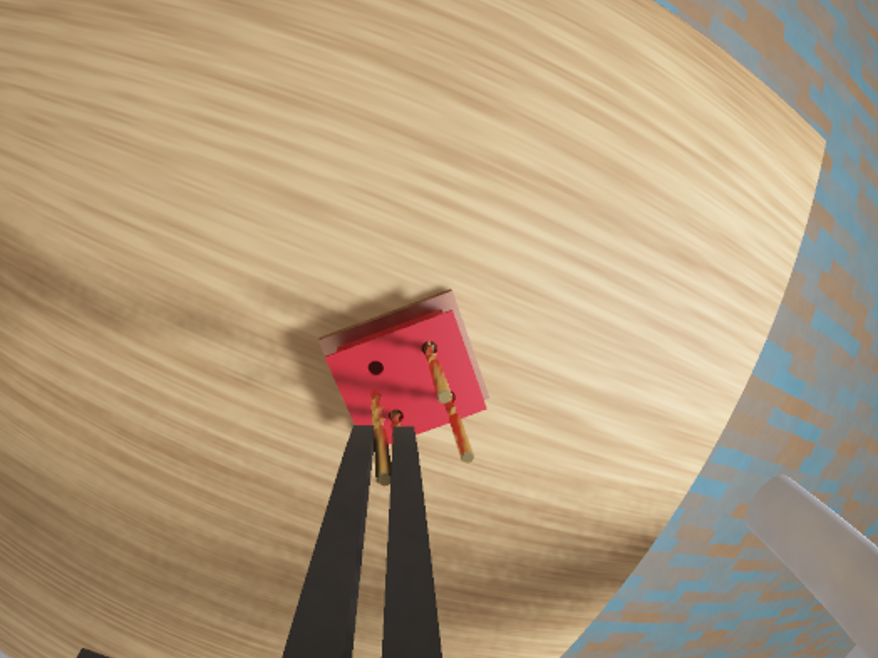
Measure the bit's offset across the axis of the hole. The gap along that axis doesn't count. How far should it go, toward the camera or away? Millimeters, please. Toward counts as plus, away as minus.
+8.4 mm
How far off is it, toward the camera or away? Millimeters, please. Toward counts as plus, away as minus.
-8.4 mm
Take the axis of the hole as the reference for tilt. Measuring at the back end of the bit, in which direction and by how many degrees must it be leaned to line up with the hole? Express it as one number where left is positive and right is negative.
+2.5°
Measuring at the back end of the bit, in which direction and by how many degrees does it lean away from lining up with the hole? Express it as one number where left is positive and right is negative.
-2.5°
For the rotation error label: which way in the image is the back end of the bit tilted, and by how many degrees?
Right, 2.5°
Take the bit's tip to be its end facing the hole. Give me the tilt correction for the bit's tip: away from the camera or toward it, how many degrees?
Toward the camera, 2.8°
